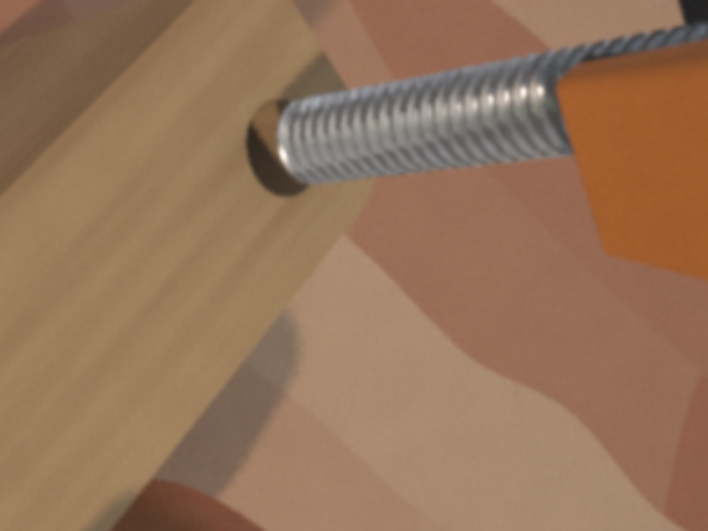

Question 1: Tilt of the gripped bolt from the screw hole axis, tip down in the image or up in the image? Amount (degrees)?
0°
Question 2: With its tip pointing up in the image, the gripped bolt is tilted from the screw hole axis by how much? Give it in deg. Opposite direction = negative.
0
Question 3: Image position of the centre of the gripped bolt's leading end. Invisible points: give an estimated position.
(306, 141)
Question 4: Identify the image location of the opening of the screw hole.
(283, 147)
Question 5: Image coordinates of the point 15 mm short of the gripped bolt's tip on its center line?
(416, 125)
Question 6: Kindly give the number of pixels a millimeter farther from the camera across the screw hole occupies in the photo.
6.3
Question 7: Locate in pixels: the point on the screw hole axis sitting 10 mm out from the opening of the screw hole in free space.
(351, 137)
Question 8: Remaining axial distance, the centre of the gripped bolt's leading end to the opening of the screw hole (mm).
3.7 mm
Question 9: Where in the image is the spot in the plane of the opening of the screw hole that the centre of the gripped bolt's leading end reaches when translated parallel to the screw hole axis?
(282, 145)
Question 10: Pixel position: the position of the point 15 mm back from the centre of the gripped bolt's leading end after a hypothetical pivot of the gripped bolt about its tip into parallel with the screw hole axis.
(416, 125)
